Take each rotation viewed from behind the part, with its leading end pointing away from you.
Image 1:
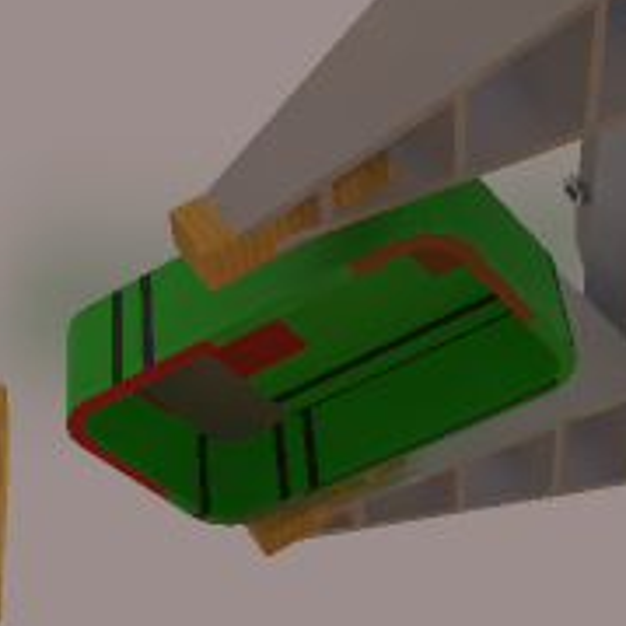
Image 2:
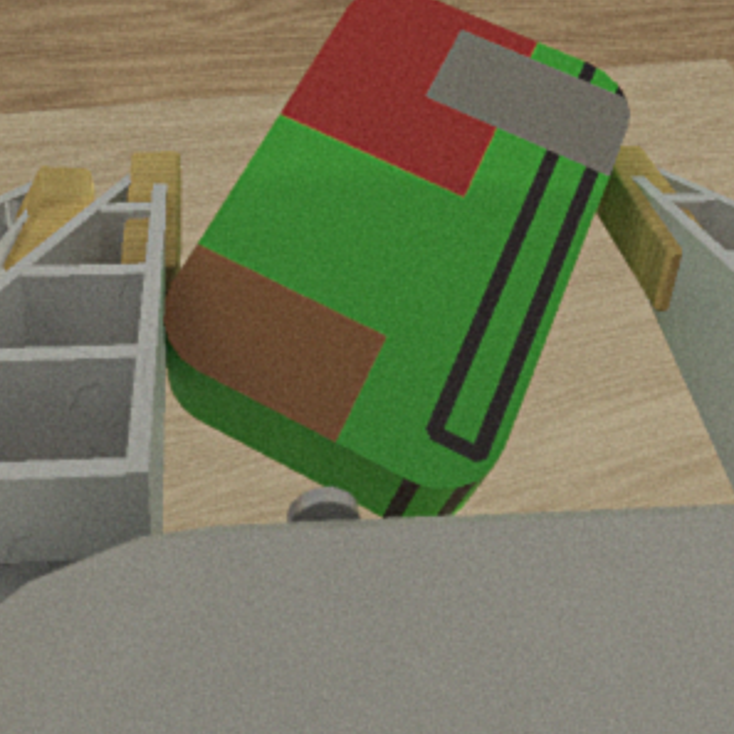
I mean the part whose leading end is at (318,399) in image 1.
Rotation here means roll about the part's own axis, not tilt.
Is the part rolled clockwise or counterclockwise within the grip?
Clockwise
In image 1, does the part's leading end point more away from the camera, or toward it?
Toward
